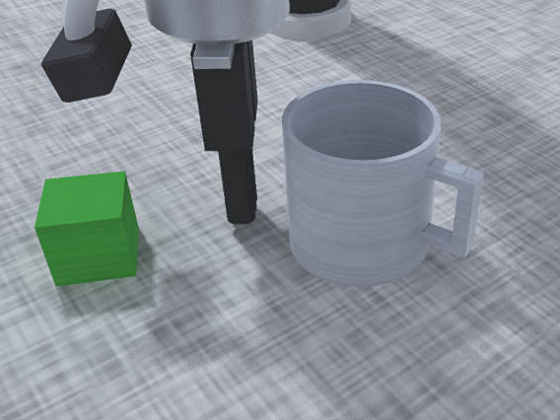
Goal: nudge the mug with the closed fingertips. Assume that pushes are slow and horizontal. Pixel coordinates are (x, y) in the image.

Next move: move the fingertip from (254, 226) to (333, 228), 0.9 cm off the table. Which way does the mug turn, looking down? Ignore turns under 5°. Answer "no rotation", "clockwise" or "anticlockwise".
no rotation
